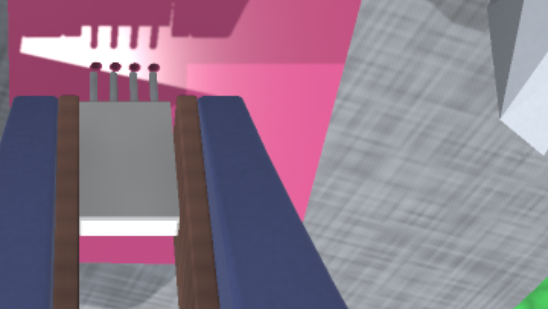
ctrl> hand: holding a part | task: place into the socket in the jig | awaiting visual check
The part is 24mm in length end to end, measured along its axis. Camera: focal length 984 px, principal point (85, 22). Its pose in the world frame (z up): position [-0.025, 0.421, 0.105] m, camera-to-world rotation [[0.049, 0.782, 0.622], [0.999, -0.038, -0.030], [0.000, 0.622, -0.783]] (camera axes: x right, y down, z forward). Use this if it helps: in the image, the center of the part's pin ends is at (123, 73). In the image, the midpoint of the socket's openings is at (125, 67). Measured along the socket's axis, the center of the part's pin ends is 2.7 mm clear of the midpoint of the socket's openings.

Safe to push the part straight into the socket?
Not yet. Tilt the part's rear end 5° closer to the camera, pivoting on its tip. Roll it 2° clockwise, as seen from its rear end. Move the part 0.12 cm farther from the camera. Then push it straight in.
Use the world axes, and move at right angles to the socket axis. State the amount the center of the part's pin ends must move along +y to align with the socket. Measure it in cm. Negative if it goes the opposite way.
0.03
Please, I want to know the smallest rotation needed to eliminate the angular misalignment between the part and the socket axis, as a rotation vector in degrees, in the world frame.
[0, -5, 0]
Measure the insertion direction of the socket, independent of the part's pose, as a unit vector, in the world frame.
[0.00, 0.00, -1.00]
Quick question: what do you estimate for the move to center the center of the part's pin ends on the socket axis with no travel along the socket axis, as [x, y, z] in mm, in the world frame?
[1.2, 0.3, 0.0]
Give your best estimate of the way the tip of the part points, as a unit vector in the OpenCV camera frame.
[0.00, -0.69, 0.72]
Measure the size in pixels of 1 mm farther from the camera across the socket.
5.7
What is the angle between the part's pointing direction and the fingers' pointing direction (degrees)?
0°
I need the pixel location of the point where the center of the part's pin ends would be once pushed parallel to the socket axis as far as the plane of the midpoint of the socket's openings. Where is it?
(122, 60)
